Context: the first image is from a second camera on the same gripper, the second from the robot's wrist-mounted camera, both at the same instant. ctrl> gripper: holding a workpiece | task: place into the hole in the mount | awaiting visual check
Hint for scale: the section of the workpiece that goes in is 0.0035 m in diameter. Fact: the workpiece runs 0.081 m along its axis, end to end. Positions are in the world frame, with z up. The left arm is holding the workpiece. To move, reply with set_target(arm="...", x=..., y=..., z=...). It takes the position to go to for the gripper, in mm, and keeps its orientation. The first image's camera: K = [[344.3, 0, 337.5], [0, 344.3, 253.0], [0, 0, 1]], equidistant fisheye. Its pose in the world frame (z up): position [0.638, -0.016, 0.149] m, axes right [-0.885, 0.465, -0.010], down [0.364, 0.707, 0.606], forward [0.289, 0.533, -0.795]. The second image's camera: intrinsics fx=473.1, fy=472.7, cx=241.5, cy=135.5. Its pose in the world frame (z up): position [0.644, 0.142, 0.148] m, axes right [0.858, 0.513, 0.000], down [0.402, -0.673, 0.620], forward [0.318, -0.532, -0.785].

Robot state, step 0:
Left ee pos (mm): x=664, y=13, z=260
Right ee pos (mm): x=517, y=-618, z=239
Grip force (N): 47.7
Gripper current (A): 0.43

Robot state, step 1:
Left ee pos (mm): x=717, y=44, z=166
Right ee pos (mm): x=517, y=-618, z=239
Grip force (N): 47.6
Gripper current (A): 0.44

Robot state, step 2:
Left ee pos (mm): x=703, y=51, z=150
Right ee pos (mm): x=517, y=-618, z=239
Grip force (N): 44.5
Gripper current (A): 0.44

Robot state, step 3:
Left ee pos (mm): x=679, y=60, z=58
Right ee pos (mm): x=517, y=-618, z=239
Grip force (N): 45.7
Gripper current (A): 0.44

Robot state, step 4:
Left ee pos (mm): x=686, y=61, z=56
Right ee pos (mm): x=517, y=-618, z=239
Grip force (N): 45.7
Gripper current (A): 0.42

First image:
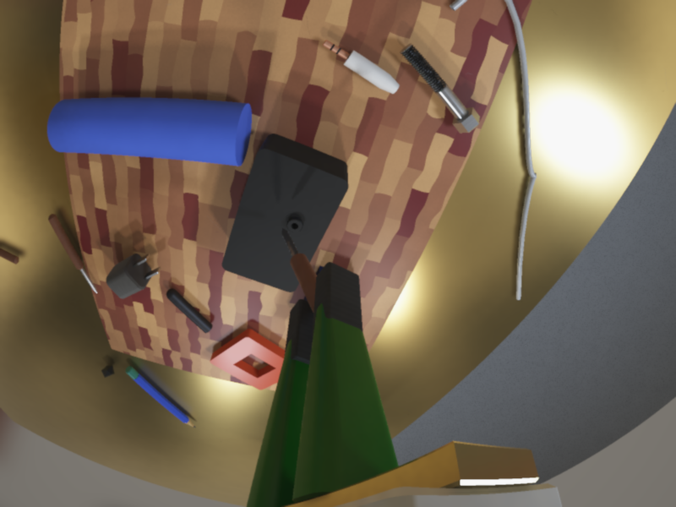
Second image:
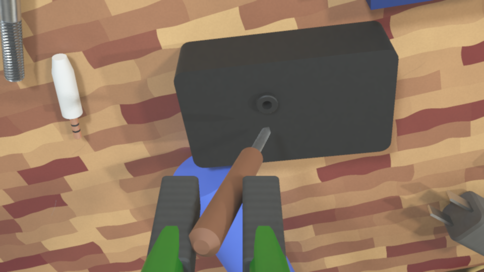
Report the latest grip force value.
45.7 N

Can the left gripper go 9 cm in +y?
set_target(arm="left", x=686, y=151, z=56)

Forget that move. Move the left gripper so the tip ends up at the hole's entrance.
set_target(arm="left", x=683, y=66, z=50)

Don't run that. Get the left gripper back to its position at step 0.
set_target(arm="left", x=664, y=13, z=260)
